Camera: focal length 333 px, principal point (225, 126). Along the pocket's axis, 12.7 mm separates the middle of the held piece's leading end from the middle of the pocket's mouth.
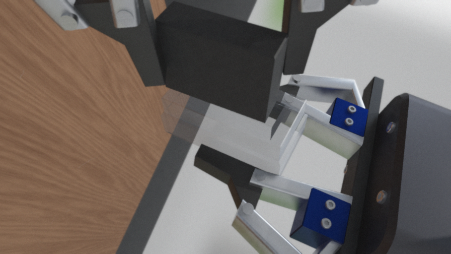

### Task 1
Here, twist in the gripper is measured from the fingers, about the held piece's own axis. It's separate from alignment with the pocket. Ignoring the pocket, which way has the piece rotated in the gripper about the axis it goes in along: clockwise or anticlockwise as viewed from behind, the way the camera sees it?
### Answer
clockwise
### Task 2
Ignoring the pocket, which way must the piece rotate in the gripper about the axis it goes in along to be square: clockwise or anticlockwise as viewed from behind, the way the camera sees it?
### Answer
anticlockwise
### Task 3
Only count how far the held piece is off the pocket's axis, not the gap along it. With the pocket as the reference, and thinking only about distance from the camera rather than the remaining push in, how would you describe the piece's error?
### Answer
Closer to the camera than the target
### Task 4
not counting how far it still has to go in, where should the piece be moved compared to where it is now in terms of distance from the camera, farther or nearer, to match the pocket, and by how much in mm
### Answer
farther, 9.4 mm
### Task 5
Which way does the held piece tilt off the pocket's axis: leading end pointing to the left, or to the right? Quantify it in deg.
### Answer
2 degrees left
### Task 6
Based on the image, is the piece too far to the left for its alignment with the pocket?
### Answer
Yes
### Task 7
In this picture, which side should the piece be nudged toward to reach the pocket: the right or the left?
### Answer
It should be nudged toward the right.
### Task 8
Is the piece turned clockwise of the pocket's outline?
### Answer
No.
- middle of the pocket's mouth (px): (233, 98)
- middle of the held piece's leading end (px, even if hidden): (220, 93)
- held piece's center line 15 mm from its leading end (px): (220, 63)
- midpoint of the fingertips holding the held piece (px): (223, 70)
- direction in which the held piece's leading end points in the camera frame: [0.00, 0.60, 0.80]
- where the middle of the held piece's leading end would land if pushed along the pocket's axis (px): (222, 115)
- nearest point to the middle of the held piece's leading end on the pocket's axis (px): (232, 76)
